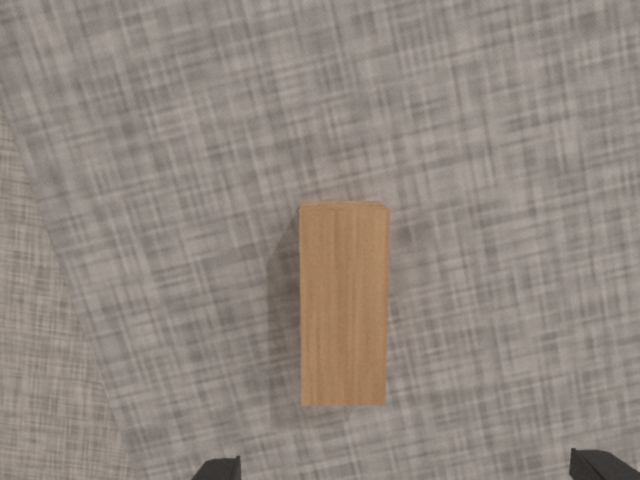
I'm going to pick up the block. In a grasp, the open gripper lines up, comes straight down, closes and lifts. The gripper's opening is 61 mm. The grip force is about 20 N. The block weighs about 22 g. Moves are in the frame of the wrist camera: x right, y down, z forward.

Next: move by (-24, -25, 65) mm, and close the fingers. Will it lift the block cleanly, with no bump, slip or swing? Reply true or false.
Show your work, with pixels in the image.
Open fingertips: (201, 293) and (390, 289)
Their height above the table: 8 mm
Way in: clear.
The fingers overlap it by 15 mm from their tips.
Width at the pads: 25 mm
Once gripped, the pads press on it head-on.
Weight: about 22 g
Center of mass: (342, 299), 2 mm horizontally from the middle of where it's gripped
The pads can hold that.
Answer: true
